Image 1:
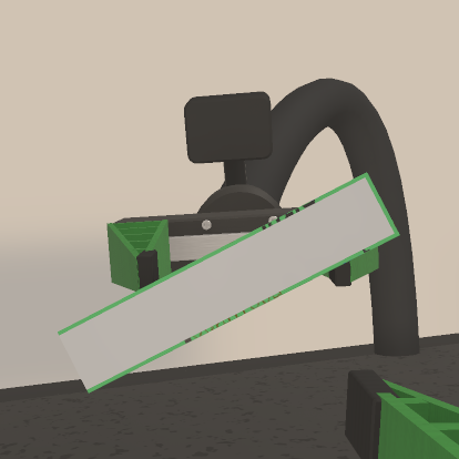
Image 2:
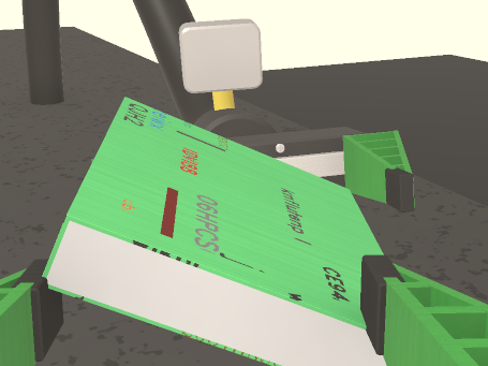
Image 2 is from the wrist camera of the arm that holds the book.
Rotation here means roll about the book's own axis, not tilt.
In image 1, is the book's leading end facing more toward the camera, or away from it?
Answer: Toward
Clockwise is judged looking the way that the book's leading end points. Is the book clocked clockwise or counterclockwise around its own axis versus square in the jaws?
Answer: Clockwise
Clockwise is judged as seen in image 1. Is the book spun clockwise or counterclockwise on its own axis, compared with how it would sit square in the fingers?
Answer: Counterclockwise
